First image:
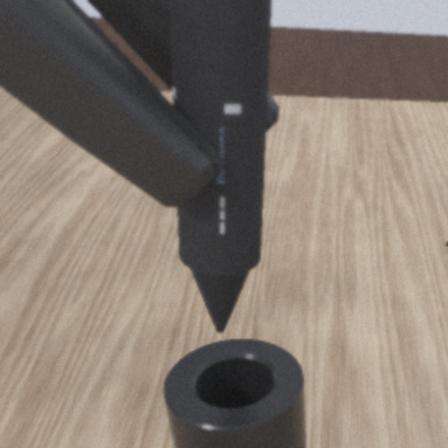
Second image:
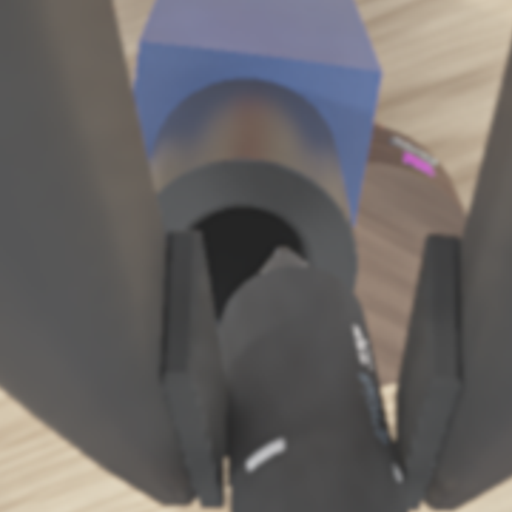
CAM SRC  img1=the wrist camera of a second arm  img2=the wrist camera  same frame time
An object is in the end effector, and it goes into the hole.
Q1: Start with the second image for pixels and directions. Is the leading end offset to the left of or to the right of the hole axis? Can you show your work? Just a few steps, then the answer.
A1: Leading end at [282, 252], hole at [242, 268]
Gap along the axis ≈ 7.9 mm
Pushed straight in, it lands at [281, 230]
Its miss has a component of 39.5 px right
Scale that way ≈ 8.24 px/mm
Offset = 39.5 / 8.24 = 4.8 mm
=> Right
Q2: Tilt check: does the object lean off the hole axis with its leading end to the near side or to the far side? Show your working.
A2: If it were straight, the object would be seen about 21° from end-on
It's seen about 26° from end-on
Its back end leans 26 - 21 = 5° to the far side, so its leading end points to the near side
=> Near side
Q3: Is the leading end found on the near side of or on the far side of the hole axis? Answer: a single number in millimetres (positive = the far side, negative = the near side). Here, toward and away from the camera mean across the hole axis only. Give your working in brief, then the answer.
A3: The second image: leading end at [282, 252], hole at [242, 268]
The first image: leading end at [220, 331], hole at [234, 379]
Let g be the gap along the axis, d the offset away from the second image's camera, and s the offset to the right in the second image
s ≈ 4.8 mm
In the second image it looks -1.9 mm out along the axis: 0.36 g + 0.93 d - 0.04 s = -1.9
In the first image it looks 10.4 mm out along the axis: 0.76 g - 0.35 d + 0.56 s = 10.4
Solving: g = 7.9 mm, d = -4.9 mm
=> -4.9
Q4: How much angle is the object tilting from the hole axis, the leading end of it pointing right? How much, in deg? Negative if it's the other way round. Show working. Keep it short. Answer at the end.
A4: Leading end at [282, 252]
30 mm back along its center line: [301, 387]
If it were straight, that would be at [288, 361]
The difference has a component of 12.4 px right
At about 10.34 px/mm, that's 12.4 / 10.34 = 1.2 mm
Its back end leans asin(1.2 / 30) = 2° that way, so its leading end points left
=> -2
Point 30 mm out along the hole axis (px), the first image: [219, 255]
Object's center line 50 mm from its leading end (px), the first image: [221, 92]
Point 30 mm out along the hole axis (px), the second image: [240, 373]
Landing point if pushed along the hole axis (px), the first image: [224, 360]
